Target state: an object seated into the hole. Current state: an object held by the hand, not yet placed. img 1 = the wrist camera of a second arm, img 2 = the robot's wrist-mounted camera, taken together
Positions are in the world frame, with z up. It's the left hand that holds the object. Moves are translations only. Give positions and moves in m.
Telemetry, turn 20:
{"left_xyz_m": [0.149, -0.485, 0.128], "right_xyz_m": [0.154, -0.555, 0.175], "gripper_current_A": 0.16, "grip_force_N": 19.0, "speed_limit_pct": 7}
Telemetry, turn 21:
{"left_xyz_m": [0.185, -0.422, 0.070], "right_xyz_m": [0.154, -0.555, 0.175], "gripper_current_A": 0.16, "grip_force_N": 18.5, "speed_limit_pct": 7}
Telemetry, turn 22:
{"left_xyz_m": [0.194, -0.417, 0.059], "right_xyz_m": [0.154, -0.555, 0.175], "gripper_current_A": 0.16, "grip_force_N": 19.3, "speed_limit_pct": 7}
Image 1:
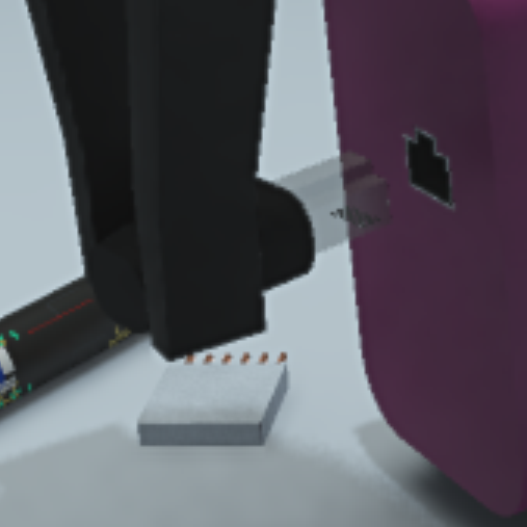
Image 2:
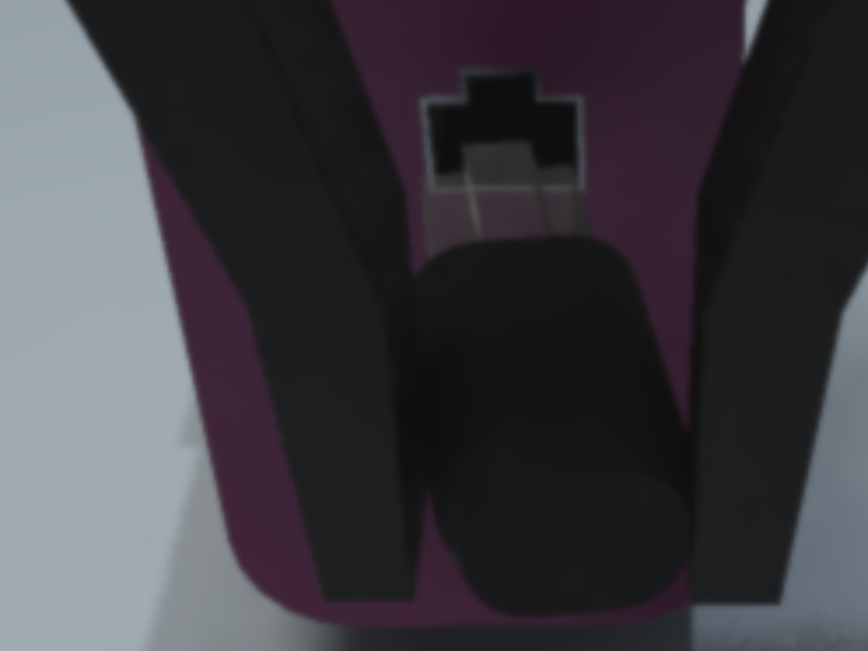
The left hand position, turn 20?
[0.149, -0.485, 0.128]

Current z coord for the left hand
0.059 m
